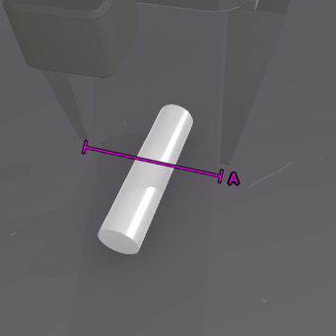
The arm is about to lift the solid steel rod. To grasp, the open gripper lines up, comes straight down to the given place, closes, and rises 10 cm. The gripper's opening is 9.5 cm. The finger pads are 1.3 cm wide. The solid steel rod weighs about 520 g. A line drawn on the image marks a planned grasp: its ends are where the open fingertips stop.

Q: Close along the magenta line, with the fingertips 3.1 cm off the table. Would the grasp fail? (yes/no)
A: yes
